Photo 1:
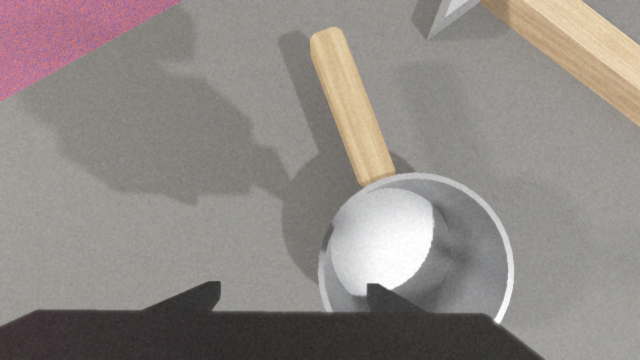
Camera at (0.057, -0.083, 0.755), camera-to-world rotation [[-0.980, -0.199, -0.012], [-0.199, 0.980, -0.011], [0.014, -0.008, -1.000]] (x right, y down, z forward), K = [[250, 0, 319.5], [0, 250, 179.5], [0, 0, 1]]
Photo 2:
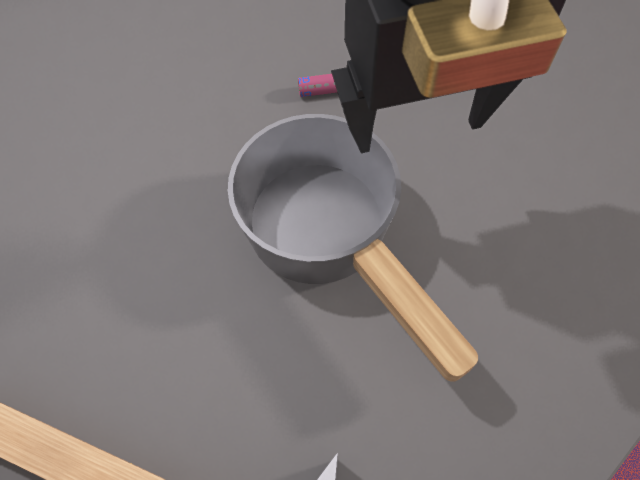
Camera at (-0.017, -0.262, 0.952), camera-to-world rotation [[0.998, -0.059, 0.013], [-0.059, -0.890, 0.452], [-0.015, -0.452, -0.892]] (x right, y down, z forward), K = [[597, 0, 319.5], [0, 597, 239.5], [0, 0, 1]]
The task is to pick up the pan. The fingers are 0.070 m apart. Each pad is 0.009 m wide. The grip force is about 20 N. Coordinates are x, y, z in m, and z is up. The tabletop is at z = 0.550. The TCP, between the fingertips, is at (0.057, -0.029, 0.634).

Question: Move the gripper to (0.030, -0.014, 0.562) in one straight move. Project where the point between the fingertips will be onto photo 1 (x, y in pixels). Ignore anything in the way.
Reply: (332, 276)

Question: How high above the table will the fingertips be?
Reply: 0.012 m

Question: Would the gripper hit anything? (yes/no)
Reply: no
